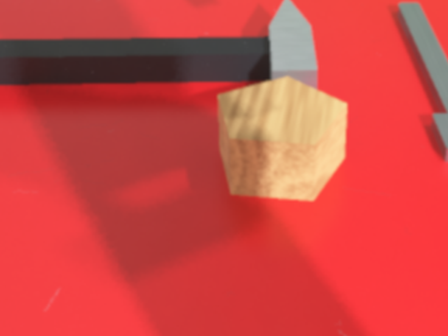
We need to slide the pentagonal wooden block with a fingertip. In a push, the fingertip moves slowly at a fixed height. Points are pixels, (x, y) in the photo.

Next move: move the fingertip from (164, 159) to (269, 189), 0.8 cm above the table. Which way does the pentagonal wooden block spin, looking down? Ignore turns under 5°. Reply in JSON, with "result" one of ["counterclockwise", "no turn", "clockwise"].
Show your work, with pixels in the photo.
In the photo, it goes mostly right.
The center of mass is at (279, 138). Projected to the push's height, it's at (279, 152).
The push's line passes below the center of mass.
Pushing right, below the center of mass, turns it counterclockwise.
Answer: {"result": "counterclockwise"}
